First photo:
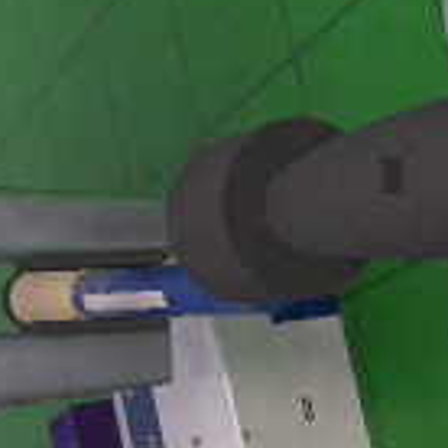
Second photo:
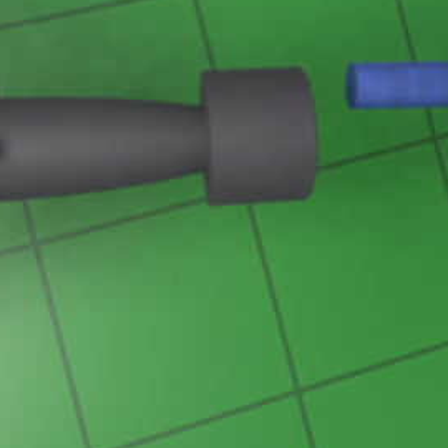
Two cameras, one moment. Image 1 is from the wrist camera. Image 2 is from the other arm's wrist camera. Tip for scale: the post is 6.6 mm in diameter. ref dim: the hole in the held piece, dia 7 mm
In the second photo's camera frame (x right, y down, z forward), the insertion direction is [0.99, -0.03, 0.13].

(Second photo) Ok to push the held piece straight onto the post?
Not yet. Shift the held piece 6 mm up in the image and 8 mm away from the camera. Then push it straight on.
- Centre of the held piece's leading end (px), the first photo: (240, 220)
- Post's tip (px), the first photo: (268, 284)
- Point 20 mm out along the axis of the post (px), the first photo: (369, 278)
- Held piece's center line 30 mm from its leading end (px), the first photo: (409, 186)
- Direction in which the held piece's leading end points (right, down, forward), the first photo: [-0.33, 0.03, 0.94]
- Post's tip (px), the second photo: (350, 86)
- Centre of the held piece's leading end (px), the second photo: (302, 133)
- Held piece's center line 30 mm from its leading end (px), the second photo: (66, 146)
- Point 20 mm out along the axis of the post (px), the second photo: (209, 89)
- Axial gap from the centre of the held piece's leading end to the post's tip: 9 mm
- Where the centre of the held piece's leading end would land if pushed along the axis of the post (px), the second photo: (368, 131)
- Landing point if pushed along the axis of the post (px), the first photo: (202, 226)
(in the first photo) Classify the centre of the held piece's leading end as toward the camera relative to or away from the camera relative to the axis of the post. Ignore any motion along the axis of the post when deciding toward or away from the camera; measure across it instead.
Toward
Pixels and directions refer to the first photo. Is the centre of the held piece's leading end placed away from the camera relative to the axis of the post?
No
